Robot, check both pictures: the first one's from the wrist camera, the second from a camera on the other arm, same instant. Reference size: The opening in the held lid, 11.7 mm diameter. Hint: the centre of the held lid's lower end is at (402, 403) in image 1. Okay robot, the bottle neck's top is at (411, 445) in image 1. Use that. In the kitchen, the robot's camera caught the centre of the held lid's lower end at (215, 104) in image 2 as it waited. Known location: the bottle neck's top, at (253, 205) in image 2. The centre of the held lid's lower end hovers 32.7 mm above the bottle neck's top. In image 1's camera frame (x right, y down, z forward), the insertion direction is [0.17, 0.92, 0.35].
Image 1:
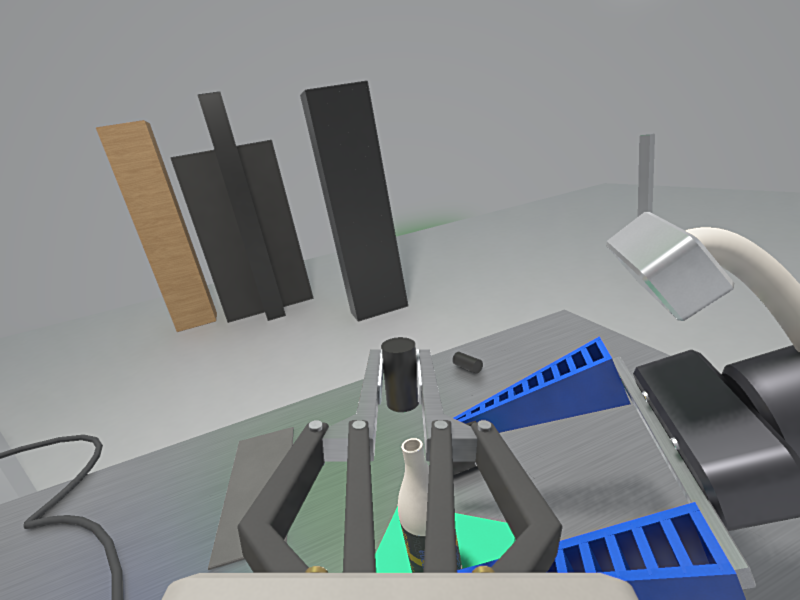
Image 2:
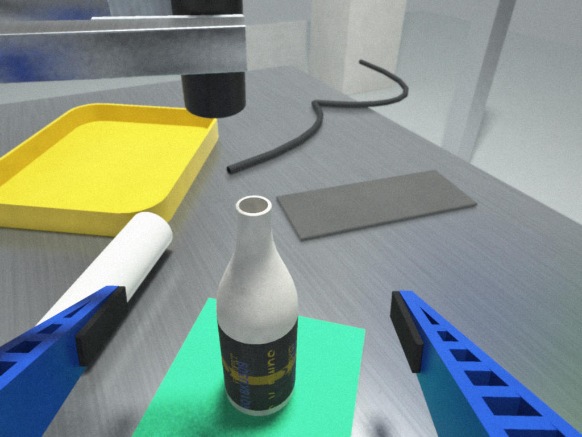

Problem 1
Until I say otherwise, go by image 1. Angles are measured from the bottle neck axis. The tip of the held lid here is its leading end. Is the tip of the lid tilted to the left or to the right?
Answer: The tip is tilted to the left.
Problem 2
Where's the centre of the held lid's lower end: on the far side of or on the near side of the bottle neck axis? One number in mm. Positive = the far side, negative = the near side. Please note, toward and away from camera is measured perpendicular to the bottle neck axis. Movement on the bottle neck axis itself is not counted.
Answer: -8.9
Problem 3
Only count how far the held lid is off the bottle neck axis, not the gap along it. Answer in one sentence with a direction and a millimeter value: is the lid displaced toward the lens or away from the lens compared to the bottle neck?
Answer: It is displaced 8.9 mm toward the lens.
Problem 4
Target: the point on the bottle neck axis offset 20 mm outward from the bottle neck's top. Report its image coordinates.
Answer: (405, 413)
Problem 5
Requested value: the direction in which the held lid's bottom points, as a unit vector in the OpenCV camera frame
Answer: [0.07, 0.93, 0.35]
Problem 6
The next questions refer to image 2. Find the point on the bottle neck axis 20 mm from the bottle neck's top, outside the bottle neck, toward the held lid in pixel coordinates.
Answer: (251, 146)
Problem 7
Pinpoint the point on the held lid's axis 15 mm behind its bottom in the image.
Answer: (210, 46)
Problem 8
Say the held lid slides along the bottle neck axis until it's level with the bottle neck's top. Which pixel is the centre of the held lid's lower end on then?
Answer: (224, 208)
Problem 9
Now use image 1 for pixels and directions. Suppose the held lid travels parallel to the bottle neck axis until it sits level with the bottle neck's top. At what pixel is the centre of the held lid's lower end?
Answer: (413, 456)
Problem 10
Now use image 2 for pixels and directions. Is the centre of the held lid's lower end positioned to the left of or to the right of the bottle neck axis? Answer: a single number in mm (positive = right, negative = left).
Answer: -8.9
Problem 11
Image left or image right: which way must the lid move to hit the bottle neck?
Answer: Image right
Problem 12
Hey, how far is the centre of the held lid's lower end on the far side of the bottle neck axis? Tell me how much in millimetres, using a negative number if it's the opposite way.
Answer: -0.8
